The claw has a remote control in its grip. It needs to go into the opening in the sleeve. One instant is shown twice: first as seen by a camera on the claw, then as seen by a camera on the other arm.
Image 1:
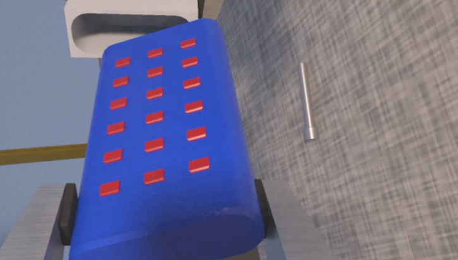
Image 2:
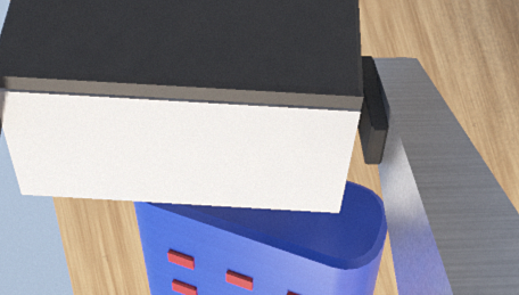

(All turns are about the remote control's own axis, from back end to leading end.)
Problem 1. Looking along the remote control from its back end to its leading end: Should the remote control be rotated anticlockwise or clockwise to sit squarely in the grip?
Clockwise
